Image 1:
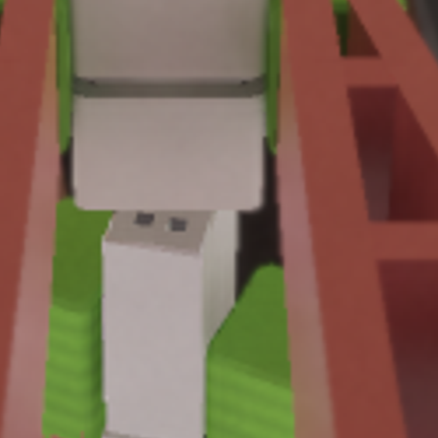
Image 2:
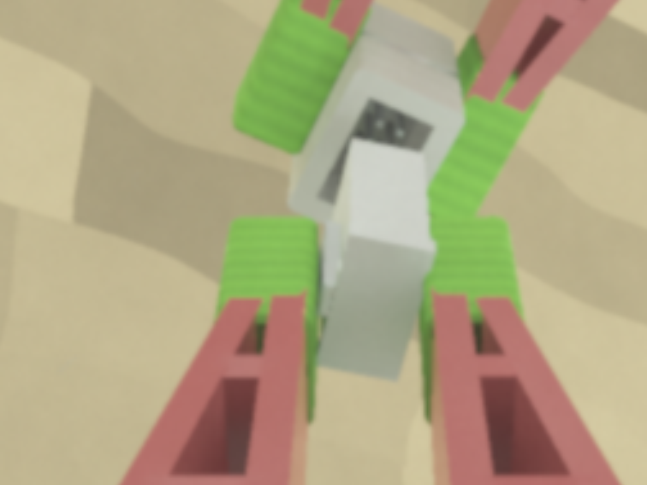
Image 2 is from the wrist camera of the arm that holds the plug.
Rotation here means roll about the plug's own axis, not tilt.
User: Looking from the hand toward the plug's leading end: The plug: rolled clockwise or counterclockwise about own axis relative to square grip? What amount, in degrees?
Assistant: 13° clockwise
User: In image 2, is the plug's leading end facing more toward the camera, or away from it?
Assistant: away
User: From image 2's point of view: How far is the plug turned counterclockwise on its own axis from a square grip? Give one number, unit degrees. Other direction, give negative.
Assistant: -13
